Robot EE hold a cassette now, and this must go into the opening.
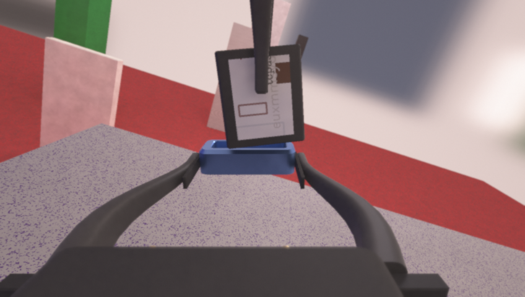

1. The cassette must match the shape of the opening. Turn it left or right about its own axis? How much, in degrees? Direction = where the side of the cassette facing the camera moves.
5.8 degrees left
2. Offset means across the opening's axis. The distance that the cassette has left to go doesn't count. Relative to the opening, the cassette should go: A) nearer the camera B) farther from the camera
B
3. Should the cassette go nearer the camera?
No
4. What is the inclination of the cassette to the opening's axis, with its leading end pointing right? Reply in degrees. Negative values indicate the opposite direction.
4.9
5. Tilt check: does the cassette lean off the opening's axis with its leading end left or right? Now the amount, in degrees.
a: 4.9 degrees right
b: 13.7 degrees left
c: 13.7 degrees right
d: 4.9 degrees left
a
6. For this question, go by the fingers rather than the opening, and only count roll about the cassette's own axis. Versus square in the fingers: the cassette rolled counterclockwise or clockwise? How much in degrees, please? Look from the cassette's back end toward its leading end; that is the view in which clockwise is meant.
8.3 degrees counterclockwise
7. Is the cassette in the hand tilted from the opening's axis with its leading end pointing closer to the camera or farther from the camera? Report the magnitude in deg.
1.4 degrees closer
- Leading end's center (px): [265, 142]
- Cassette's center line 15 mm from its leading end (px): [263, 118]
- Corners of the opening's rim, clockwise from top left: [214, 140], [285, 140], [287, 147], [210, 147]
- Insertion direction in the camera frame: [0.00, 0.95, 0.30]
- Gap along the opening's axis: 5.3 mm
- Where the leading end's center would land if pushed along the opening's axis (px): [265, 150]
